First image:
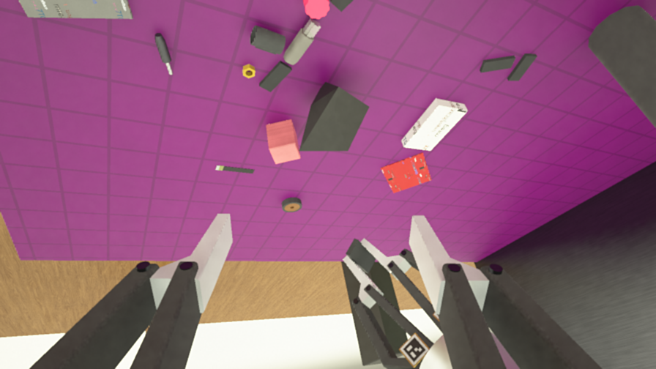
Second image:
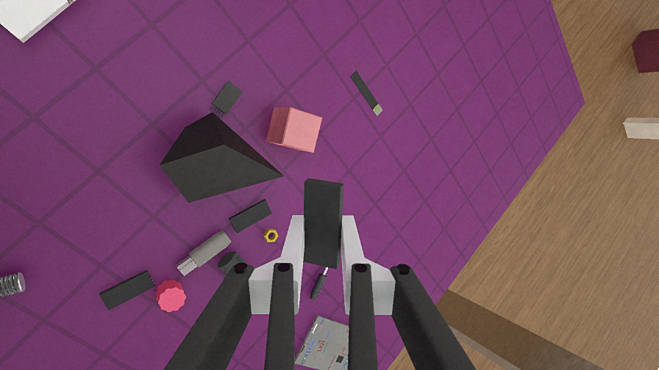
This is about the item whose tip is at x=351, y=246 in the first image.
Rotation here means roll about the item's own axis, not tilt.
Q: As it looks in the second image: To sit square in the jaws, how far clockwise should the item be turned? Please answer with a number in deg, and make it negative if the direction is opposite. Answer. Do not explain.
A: -19
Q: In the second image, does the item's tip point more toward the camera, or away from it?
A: away
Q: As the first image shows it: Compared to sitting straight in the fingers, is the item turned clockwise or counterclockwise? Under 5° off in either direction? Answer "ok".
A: counterclockwise
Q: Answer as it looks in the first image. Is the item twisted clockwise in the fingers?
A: no
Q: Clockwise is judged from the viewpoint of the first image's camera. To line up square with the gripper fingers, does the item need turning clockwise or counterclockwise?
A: clockwise
